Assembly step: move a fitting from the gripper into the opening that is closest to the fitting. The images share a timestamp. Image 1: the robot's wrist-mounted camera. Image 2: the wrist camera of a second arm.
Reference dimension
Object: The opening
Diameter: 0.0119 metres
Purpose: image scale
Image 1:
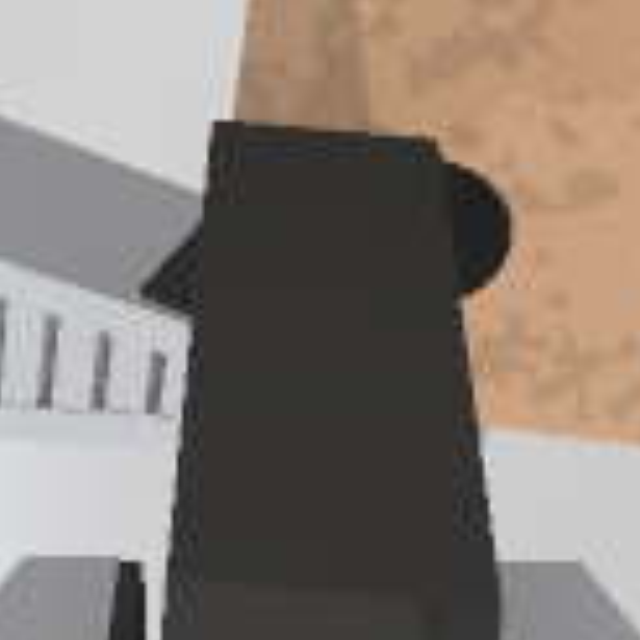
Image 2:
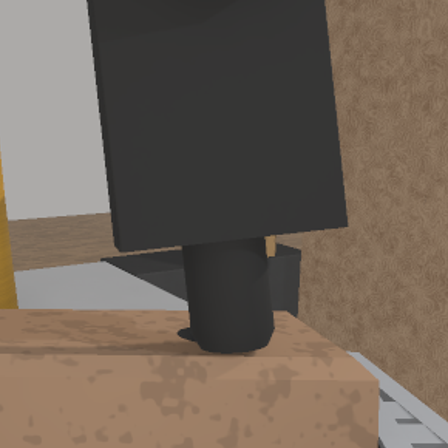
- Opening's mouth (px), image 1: [424, 234]
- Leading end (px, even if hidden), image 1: [304, 230]
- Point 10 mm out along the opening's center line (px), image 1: [426, 320]
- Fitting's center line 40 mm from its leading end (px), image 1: [303, 589]
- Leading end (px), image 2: [233, 344]
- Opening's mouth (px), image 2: [218, 334]
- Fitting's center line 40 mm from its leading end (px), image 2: [201, 43]
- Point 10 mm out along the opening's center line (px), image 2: [218, 266]
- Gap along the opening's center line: 0.6 mm
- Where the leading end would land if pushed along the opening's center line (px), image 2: [233, 349]
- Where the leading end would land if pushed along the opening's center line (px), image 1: [304, 225]

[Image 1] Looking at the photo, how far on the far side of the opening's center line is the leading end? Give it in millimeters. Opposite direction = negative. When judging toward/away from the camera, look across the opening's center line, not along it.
-0.4

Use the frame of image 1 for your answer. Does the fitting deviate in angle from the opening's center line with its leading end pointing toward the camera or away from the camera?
Away

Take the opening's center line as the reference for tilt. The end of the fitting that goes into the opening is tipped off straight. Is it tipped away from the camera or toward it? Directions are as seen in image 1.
away

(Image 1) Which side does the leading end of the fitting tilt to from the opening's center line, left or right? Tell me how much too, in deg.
Left, 2°

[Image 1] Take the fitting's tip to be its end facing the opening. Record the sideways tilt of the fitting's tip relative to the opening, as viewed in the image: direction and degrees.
Left, 2°

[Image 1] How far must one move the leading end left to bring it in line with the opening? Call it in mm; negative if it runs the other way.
-8.2

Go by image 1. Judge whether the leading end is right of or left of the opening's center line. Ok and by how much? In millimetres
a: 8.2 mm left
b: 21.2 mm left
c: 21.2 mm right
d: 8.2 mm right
a
